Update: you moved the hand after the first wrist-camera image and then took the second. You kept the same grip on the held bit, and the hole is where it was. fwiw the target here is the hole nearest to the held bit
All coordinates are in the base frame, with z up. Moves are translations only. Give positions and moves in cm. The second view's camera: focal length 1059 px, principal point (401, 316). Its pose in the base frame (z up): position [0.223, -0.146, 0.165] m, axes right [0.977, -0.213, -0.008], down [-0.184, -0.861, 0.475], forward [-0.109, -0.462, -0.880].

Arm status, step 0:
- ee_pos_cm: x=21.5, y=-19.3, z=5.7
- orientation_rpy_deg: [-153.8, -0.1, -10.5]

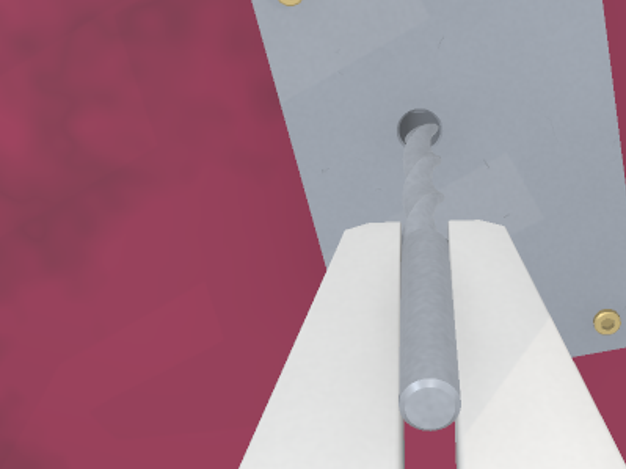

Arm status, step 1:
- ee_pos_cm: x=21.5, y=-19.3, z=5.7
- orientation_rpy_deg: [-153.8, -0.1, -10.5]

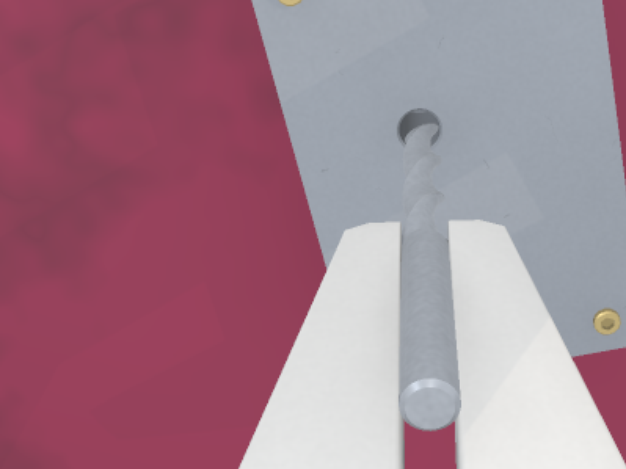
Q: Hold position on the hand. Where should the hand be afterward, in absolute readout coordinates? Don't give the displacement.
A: x=21.5, y=-19.3, z=5.7
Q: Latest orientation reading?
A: [-153.8, -0.1, -10.5]
